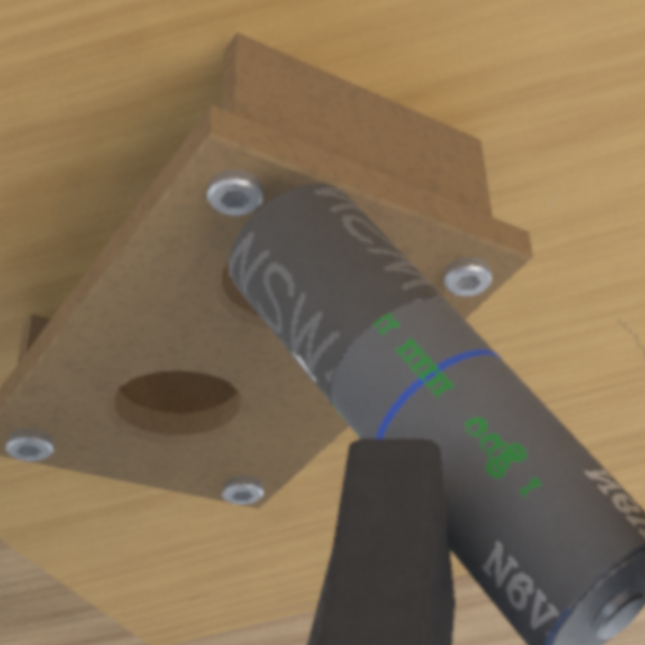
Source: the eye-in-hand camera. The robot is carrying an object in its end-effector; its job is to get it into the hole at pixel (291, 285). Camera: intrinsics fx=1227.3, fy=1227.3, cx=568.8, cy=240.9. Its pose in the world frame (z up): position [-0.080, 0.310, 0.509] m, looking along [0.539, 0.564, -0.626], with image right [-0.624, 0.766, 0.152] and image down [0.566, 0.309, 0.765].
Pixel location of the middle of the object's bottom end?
(291, 239)

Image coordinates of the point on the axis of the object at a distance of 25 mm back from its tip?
(434, 402)

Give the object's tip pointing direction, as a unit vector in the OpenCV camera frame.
[-0.63, -0.59, 0.50]

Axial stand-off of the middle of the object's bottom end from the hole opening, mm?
5 mm

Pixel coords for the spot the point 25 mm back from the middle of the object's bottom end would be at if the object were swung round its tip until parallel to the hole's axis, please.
(294, 455)

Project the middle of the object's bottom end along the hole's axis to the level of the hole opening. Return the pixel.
(291, 200)

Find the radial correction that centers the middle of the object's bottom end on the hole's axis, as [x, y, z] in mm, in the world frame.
[12.5, 7.1, 0.0]

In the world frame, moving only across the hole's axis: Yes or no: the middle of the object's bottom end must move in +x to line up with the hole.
yes

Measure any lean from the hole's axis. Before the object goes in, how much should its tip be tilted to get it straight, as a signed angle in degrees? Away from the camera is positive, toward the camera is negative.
-6°

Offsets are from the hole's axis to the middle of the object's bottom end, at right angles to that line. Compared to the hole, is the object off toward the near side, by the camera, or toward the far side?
Toward the near side, 14 mm.

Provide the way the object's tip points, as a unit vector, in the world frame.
[0.33, -0.38, -0.86]

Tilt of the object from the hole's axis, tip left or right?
left

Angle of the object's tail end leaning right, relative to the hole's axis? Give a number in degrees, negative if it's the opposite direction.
30

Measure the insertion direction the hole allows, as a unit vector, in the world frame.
[0.00, 0.00, -1.00]

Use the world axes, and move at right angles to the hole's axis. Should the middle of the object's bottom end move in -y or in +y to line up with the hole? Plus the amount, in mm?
+y, 7 mm
